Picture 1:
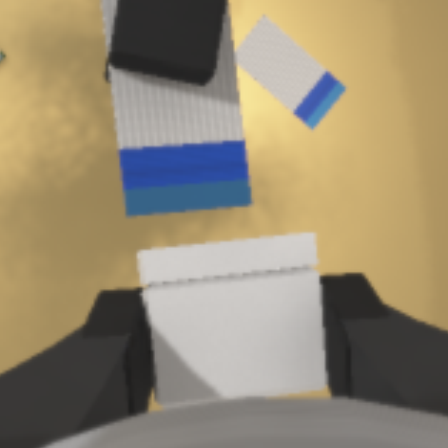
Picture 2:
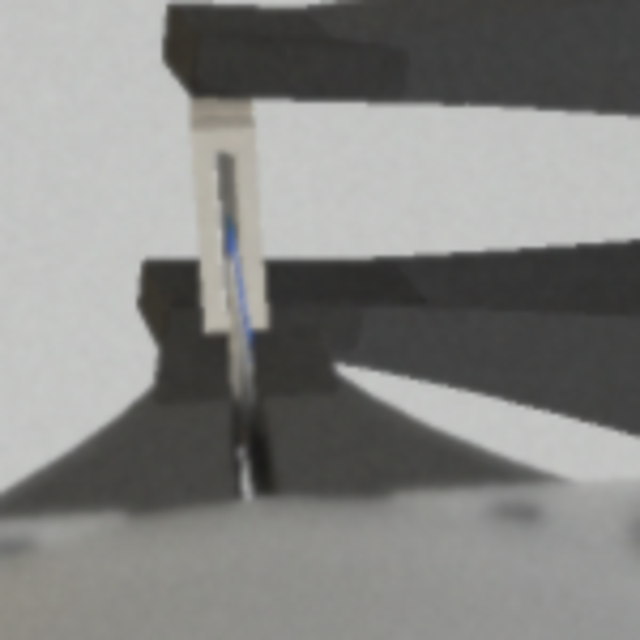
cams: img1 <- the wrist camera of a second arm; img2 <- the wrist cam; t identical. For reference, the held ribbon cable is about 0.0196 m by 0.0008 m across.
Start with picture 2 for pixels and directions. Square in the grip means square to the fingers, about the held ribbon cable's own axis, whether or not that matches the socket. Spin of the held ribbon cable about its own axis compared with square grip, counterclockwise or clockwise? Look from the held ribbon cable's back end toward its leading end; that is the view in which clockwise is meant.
counterclockwise

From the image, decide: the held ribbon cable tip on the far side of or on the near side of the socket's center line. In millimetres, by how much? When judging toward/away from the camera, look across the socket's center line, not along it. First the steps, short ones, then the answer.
Picture 2: leading end at x=240, y=289, socket at x=229, y=233
Picture 1: leading end at x=190, y=211, socket at x=224, y=242
Let g be the gap along the axis, d the offset away from picture 2's camera, and s the offset to the right in picture 2
s ≈ 0.8 mm
In picture 2 it looks 6.7 mm out along the axis: 0.43 g + 0.9 d = 6.7
In picture 1 it looks 5.3 mm out along the axis: 1.0 g + 0.01 d + 0.05 s = 5.3
Solving: g = 5.2 mm, d = 5.0 mm
Answer: 5.0 mm to the far side

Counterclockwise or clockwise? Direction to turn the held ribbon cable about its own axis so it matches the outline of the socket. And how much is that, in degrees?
5 deg clockwise

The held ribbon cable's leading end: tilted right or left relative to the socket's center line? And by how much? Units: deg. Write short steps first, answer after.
Leading end at x=240, y=289
30 mm back along its center line: x=248, y=425
If it were straight, that would be at x=251, y=425
The difference has a component of 3.4 px left
At about 9.82 px/mm, that's 3.4 / 9.82 = 0.3 mm
Its back end leans asin(0.3 / 30) = 1° that way, so its leading end points right
Answer: 1 deg right

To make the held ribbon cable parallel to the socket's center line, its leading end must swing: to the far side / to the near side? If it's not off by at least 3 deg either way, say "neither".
neither
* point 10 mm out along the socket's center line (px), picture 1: x=217, y=177
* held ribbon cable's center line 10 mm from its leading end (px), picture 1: x=182, y=144
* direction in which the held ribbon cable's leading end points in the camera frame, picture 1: [0.12, 0.99, 0.03]
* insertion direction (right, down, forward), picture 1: [0.11, 0.99, 0.04]
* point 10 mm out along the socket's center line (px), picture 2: x=232, y=271
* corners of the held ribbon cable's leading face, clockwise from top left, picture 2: x=225, y=216, x=231, y=215, x=255, y=358, x=249, y=359
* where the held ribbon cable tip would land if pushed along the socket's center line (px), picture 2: x=239, y=269
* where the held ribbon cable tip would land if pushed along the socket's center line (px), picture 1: x=194, y=245

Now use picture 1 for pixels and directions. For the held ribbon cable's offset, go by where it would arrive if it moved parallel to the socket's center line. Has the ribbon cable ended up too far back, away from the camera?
No
